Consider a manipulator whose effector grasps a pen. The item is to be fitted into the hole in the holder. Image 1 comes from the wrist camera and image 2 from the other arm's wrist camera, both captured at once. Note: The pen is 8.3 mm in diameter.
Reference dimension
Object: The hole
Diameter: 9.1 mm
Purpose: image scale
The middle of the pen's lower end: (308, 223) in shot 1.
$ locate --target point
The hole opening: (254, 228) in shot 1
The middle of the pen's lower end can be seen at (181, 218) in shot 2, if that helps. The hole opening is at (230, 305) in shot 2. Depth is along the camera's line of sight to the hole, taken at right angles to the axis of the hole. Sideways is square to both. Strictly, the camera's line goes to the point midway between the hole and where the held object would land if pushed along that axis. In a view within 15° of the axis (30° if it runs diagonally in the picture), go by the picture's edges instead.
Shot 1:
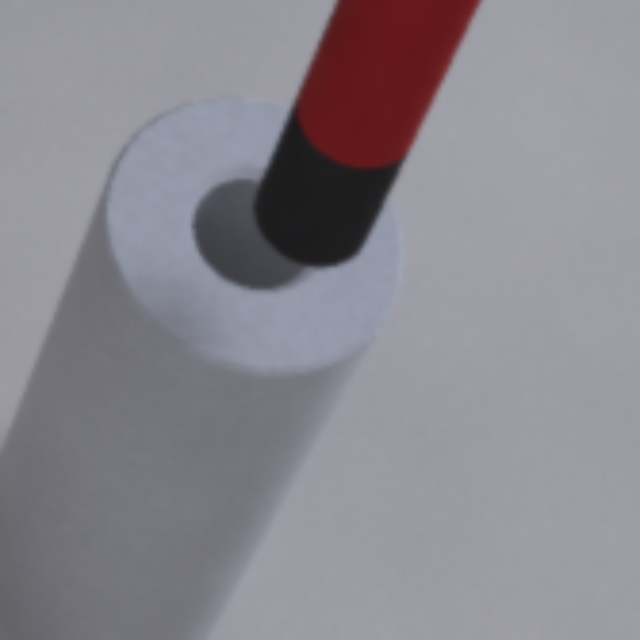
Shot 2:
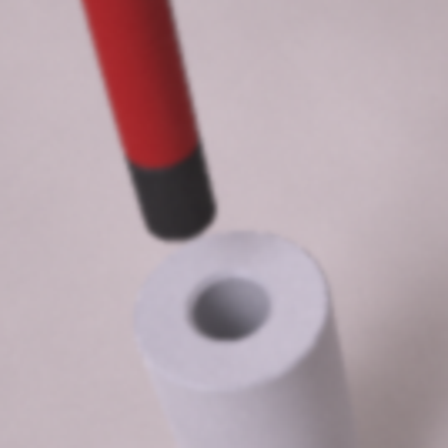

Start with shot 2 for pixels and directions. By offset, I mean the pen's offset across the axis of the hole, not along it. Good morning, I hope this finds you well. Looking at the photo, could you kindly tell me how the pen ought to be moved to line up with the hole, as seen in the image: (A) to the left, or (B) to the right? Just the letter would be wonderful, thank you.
B

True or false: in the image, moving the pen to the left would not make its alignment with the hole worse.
False

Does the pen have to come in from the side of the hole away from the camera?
Yes

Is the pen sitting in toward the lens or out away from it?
out

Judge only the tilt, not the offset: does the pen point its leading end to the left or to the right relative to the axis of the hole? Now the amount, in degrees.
1° left

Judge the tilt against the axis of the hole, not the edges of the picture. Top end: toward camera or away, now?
toward

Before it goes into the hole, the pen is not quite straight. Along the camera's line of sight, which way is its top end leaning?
Toward the camera

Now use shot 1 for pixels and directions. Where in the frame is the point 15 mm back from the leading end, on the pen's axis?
(363, 99)

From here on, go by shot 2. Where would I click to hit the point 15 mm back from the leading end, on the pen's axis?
(157, 124)

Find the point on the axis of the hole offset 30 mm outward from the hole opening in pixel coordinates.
(178, 117)

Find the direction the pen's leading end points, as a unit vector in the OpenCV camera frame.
[-0.02, 0.65, 0.76]

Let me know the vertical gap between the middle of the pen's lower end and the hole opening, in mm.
10.6

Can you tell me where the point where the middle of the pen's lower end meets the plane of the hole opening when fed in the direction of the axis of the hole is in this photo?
(199, 278)

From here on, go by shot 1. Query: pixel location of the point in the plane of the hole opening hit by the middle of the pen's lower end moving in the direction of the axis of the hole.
(271, 297)
